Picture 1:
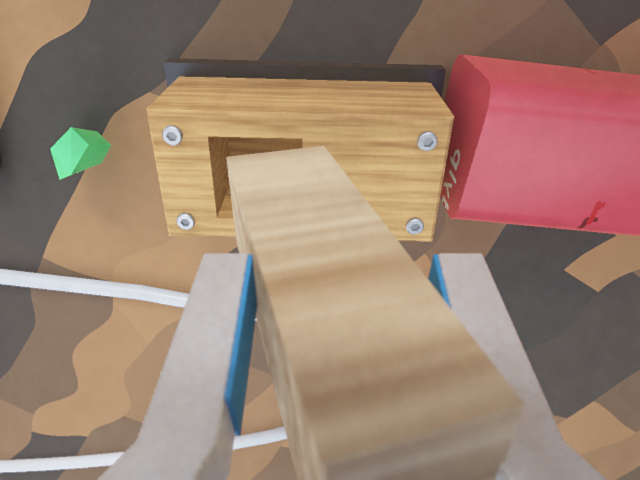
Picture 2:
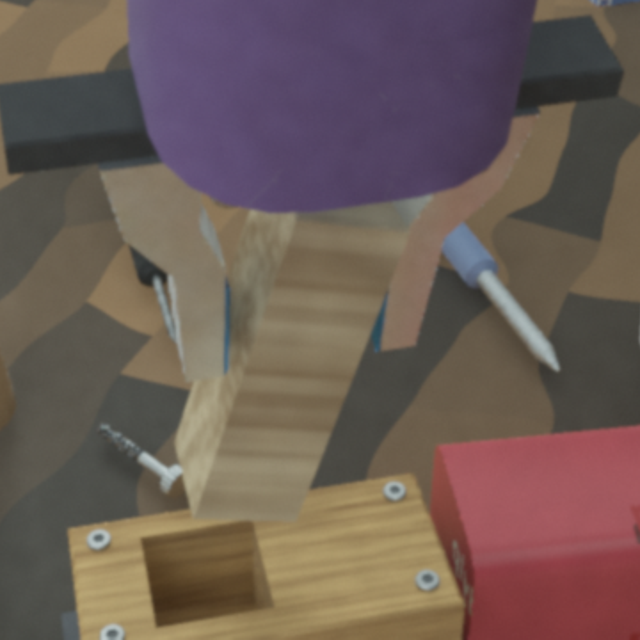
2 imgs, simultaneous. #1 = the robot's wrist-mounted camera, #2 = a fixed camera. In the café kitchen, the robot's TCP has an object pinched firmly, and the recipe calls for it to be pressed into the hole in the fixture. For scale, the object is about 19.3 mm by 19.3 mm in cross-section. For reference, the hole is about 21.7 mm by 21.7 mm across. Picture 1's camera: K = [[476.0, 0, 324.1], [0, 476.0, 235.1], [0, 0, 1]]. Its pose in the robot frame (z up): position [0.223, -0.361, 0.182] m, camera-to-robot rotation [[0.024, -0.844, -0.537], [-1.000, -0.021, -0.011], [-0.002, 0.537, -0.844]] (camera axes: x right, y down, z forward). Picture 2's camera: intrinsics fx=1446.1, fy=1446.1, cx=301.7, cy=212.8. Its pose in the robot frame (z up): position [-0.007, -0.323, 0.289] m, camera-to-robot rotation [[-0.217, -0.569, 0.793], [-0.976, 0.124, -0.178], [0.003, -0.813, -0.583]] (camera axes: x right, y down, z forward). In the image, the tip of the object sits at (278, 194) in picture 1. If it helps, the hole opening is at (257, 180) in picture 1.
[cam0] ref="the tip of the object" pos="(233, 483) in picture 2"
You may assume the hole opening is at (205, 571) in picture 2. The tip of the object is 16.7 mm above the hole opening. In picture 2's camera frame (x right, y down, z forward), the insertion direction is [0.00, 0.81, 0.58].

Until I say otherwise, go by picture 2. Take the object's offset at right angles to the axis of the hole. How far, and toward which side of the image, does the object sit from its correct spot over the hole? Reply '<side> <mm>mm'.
right 5.8mm

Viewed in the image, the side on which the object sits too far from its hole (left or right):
Right

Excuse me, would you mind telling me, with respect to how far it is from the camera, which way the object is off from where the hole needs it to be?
Too far from the camera

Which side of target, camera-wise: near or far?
Far.

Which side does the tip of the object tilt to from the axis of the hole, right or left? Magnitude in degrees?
16° left

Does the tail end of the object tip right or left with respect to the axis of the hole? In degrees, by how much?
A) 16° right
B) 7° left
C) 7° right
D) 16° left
A

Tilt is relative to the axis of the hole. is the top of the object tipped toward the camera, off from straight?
no

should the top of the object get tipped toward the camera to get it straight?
yes

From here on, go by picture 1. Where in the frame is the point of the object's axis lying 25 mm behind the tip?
(310, 262)

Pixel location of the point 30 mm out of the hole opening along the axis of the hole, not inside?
(238, 250)

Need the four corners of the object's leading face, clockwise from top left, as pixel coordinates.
(228, 157), (321, 147), (321, 226), (237, 238)

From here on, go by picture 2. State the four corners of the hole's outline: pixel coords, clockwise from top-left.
(140, 537), (252, 519), (274, 607), (155, 628)

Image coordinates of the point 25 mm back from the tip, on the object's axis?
(270, 379)

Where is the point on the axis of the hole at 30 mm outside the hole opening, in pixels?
(199, 456)

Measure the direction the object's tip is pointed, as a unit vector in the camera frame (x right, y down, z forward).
[-0.28, 0.82, 0.50]

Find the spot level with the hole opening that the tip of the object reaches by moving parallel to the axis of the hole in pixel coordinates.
(235, 545)

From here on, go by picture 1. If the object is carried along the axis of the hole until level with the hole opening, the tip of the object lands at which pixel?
(284, 161)

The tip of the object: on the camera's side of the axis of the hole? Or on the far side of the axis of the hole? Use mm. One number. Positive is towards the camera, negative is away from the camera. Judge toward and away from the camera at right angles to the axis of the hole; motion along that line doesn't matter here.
6.5
